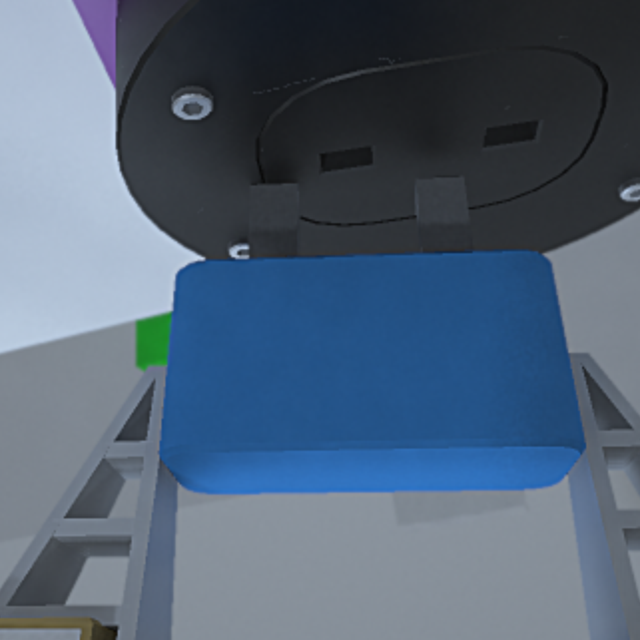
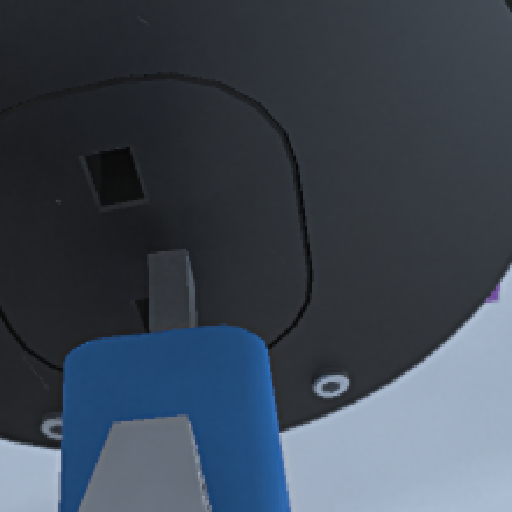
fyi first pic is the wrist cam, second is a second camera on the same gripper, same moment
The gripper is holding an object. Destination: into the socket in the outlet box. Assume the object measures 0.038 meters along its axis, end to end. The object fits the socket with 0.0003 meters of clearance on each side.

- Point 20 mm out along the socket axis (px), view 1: (461,284)
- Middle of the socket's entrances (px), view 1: (429,148)
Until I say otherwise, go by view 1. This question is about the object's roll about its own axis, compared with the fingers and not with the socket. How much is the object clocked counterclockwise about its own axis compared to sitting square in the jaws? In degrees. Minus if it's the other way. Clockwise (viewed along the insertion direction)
-1
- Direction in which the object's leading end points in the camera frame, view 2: [0.00, -0.84, 0.54]
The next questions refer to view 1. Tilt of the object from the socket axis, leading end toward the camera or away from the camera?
Away
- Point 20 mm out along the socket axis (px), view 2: (145,401)
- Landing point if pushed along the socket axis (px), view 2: (185,309)
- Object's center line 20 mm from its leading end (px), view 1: (362,321)
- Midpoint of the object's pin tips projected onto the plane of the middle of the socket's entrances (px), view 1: (354,173)
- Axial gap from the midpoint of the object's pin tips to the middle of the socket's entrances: 2.1 mm
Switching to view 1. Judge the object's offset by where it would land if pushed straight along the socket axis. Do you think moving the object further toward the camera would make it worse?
No
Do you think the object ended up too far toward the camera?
No
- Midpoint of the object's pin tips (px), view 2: (186,322)
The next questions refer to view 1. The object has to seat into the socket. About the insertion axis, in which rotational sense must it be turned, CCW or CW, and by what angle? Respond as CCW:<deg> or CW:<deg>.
CCW:2
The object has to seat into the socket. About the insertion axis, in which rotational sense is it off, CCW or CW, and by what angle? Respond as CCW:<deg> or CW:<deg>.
CW:2
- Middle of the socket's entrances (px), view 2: (139,254)
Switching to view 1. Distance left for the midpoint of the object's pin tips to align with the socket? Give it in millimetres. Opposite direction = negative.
-10.5
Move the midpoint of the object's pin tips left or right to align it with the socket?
Right
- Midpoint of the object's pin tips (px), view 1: (356,186)
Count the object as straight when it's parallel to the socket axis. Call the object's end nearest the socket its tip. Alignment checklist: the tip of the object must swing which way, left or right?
left
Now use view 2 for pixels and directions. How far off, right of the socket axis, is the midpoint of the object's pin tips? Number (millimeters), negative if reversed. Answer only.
4.8
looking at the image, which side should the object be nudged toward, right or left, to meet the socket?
left
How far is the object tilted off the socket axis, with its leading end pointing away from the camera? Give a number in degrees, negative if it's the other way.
-7
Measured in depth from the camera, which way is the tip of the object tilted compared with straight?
Toward the camera
